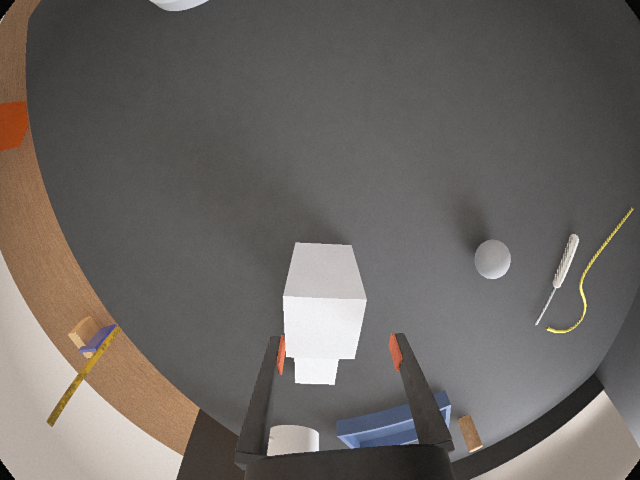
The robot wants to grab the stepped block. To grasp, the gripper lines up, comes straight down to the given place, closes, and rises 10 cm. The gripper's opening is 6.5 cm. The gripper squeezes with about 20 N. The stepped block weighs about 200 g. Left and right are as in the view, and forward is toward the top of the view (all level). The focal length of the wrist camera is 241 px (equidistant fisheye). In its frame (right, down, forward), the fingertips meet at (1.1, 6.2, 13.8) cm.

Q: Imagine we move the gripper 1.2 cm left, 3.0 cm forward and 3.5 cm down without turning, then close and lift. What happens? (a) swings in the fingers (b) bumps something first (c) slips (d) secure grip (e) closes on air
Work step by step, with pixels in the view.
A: Open fingertips: (270, 272) and (367, 271)
Their height above the table: 3.2 cm
Way in: clear.
The fingers overlap it by 3.8 cm from their tips.
Width at the pads: 4.3 cm
Once gripped, the pads press on it head-on.
Weight: about 200 g
Center of mass: (320, 317), 4.5 cm horizontally from the middle of where it's gripped
The pads can hold that.
Answer: d
